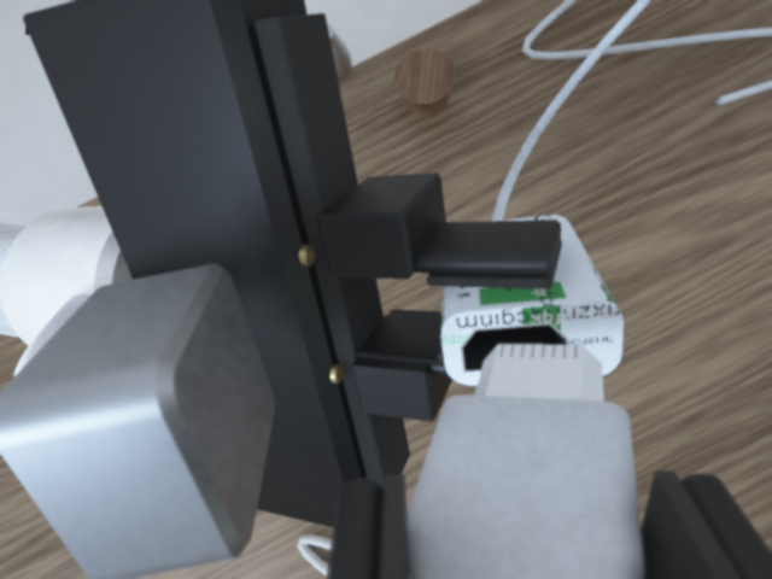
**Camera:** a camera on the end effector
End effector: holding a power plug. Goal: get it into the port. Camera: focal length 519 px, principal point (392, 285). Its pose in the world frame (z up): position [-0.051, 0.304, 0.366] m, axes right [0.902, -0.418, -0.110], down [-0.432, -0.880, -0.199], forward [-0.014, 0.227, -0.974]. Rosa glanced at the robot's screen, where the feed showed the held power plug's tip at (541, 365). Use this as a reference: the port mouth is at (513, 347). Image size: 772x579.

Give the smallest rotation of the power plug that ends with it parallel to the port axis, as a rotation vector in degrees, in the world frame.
[2, 9, 8]

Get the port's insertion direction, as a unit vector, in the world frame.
[0.28, 0.56, -0.78]

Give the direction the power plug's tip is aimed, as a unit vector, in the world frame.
[0.47, 0.48, -0.74]

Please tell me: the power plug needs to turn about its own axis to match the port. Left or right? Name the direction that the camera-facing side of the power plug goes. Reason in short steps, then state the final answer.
Across its tip, its midline runs from (484, 364) to (602, 366)
Matched to the port, that would run from (484, 362) to (602, 368)
So it's rolled about 3° left
So: right

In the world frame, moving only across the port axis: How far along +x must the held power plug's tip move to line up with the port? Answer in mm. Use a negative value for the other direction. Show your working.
Move right ≈ -4.2 mm, along [0.95, -0.27, 0.15]
Move to the far side ≈ 4.4 mm, along [-0.12, -0.79, -0.60]
x: -4.2 × 0.95 + 4.4 × -0.12 = -4.5 mm
So: -4.5

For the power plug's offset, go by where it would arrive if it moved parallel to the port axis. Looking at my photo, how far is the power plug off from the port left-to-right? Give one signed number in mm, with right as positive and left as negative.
+4.2 mm

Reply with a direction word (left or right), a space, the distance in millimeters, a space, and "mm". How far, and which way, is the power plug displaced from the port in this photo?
right 4.2 mm

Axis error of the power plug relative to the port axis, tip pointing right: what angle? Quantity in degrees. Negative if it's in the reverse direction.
12

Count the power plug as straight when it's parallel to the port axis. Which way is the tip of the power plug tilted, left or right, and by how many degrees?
Right, 12 degrees

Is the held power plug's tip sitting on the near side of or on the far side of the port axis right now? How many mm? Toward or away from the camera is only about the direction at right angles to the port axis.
near side, 4.4 mm

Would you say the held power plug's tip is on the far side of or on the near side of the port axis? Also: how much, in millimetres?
near side, 4.4 mm
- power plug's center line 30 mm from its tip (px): (523, 508)
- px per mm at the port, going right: 5.1

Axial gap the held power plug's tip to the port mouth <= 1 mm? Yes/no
no
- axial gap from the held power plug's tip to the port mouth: 13.1 mm
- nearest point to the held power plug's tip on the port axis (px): (521, 389)
